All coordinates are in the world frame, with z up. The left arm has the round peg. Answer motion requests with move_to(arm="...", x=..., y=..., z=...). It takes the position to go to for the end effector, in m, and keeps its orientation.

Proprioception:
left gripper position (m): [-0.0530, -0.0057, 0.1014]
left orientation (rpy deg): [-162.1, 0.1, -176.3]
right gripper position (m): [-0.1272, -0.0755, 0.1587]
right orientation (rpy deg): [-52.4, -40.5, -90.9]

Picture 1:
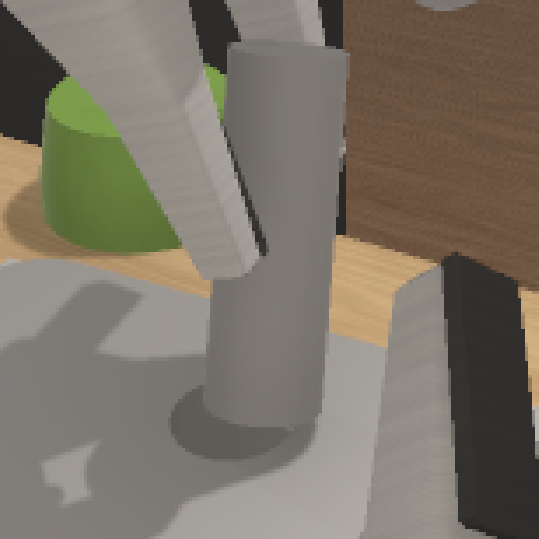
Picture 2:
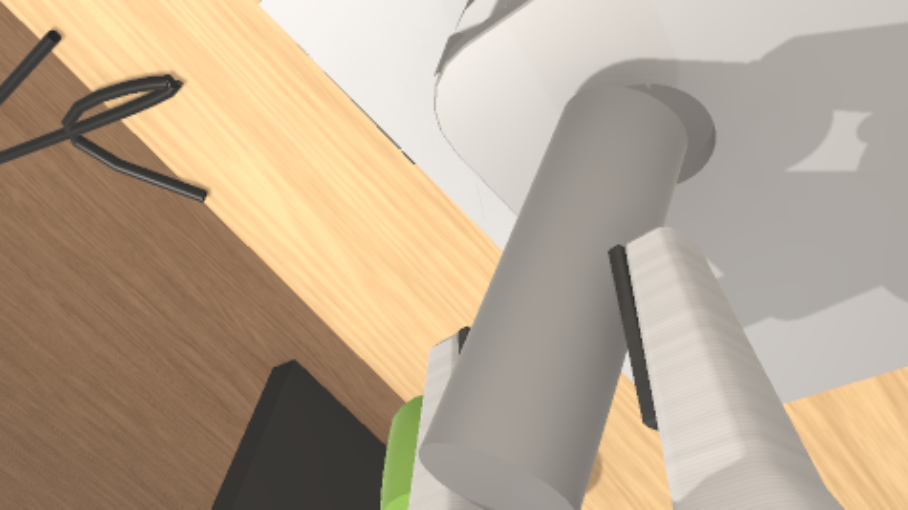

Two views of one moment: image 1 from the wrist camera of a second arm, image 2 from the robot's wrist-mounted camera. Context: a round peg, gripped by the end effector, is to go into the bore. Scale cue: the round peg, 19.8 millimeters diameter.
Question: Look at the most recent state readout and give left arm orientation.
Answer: [-162.1, 0.1, -176.3]
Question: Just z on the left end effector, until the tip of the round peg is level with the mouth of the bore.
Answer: move_to(arm="left", x=-0.0530, y=-0.0057, z=0.0972)
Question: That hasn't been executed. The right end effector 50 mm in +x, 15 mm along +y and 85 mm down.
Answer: move_to(arm="right", x=-0.0772, y=-0.0605, z=0.0737)
